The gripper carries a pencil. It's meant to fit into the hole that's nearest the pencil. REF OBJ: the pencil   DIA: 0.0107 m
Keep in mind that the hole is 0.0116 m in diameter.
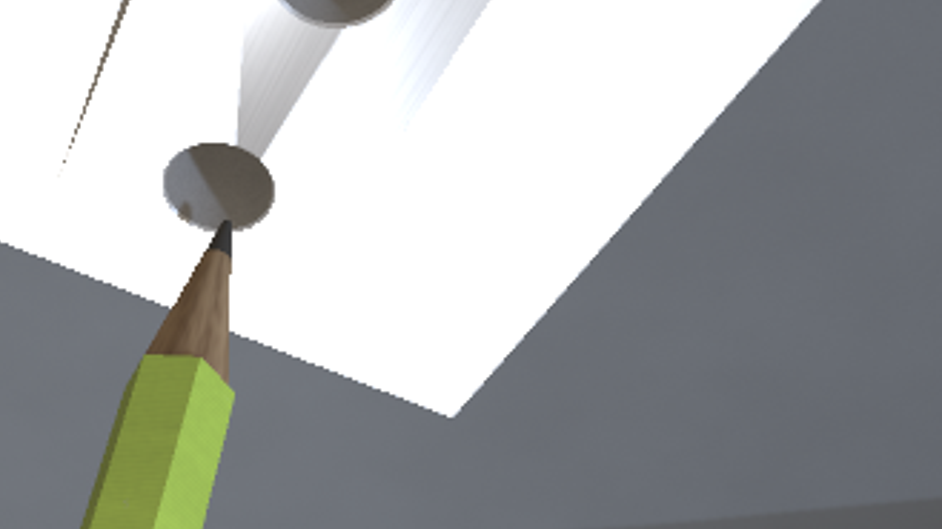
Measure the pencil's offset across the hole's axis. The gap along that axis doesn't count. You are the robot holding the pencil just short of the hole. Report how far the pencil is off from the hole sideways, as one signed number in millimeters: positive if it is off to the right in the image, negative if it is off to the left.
+1.7 mm
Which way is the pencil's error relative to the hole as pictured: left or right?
Right
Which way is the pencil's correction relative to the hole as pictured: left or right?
Left
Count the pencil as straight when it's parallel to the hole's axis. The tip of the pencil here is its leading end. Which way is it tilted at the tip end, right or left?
right
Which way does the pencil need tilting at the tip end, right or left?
Left
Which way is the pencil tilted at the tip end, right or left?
Right
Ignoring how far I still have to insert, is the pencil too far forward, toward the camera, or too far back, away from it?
It's too far back.
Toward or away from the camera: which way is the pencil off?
Away from the camera
